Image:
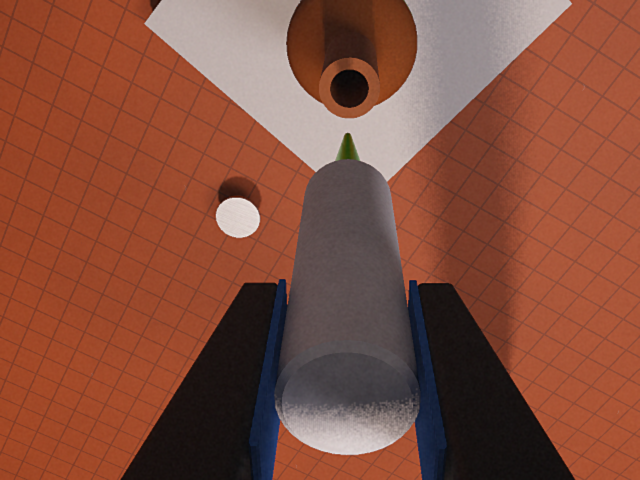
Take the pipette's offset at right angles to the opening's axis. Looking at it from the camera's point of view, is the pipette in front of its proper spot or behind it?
behind
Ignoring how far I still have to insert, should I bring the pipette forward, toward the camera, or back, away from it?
I should bring it forward.
